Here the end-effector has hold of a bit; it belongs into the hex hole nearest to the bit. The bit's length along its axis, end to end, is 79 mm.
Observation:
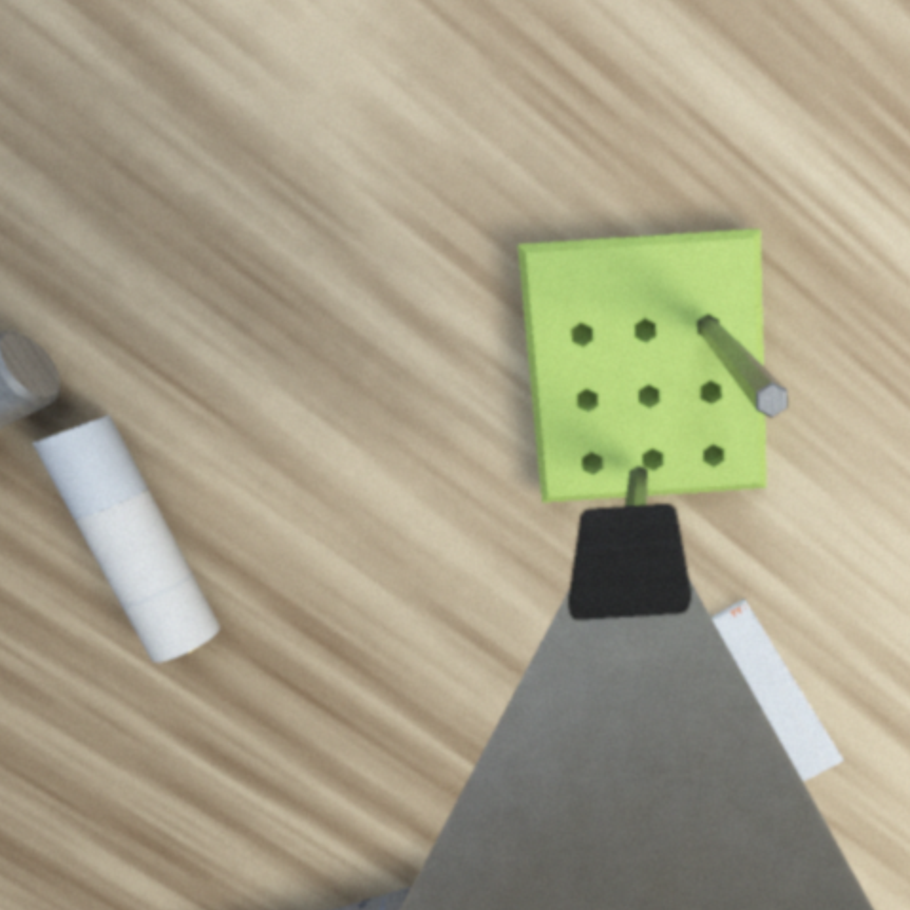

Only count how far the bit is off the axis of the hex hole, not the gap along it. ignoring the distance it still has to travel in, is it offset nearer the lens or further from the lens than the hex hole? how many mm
further from the lens, 2 mm

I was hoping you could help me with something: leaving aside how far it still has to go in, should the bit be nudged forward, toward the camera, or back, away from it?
forward

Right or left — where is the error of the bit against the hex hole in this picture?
Left

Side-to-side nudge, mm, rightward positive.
3 mm

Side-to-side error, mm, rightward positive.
-3 mm

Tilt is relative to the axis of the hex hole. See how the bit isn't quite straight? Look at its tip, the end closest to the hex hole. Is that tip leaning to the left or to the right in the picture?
Right

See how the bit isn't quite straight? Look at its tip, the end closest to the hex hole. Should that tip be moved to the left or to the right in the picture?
Left

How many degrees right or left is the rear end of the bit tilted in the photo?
2° left.

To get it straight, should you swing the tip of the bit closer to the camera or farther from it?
closer

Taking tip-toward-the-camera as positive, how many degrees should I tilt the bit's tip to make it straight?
3 degrees

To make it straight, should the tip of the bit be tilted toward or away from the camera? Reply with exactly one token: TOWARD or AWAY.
TOWARD
